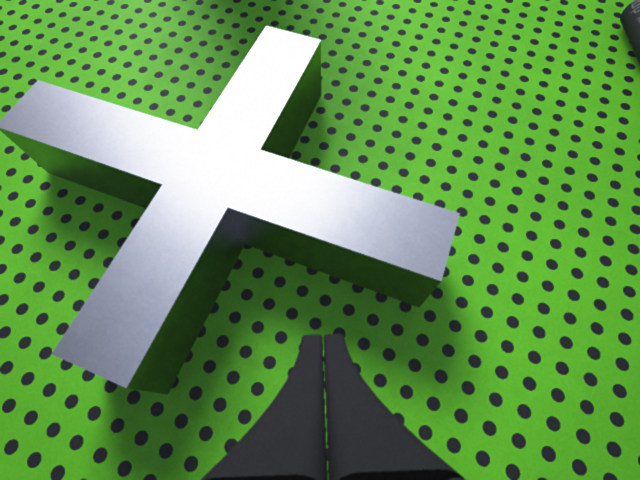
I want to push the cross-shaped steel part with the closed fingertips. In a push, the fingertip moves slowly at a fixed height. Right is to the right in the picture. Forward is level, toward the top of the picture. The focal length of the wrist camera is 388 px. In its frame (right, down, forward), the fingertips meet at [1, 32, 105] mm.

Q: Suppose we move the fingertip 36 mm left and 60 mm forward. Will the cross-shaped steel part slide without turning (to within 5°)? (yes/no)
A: yes

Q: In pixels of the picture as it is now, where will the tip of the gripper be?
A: [216, 172]
